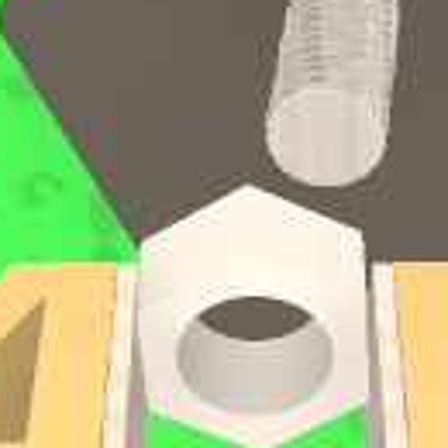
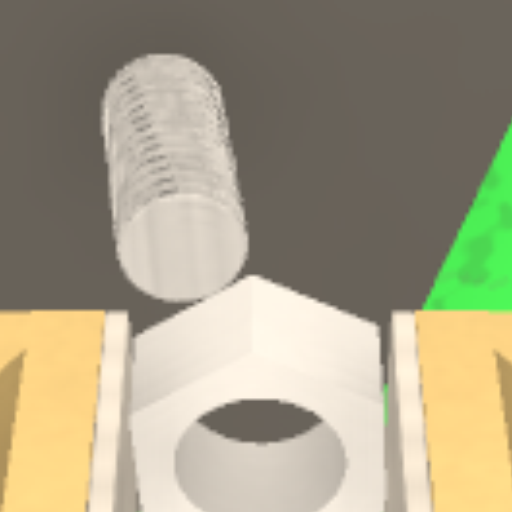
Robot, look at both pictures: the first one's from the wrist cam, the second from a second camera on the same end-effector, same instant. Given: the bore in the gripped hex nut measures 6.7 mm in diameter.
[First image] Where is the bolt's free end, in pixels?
(324, 140)

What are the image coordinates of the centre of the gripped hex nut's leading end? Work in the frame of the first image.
(254, 283)

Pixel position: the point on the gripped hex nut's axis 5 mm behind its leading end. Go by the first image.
(254, 356)

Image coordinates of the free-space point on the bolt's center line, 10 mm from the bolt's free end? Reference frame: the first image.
(305, 268)

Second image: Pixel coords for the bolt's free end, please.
(183, 250)

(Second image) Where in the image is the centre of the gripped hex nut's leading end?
(260, 381)

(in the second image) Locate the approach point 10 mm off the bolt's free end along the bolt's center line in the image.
(204, 390)

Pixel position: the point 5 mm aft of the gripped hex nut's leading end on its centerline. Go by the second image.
(260, 463)

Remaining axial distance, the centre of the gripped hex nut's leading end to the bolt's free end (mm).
10.5 mm

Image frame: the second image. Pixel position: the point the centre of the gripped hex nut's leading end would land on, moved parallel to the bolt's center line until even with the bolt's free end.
(233, 235)

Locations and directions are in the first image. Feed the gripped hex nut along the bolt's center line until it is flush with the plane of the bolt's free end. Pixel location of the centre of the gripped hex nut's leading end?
(279, 148)

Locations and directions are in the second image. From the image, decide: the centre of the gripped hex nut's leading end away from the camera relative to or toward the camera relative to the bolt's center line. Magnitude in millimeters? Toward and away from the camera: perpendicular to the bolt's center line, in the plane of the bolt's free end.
toward, 0.4 mm

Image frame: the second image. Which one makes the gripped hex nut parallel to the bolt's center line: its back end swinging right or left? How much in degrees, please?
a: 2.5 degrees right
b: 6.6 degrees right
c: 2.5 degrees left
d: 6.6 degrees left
b

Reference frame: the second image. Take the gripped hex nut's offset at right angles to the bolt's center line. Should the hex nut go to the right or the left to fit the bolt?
It should go to the left.

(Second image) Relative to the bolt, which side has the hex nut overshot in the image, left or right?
Right

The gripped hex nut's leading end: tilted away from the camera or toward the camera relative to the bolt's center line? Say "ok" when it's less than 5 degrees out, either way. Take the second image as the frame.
ok
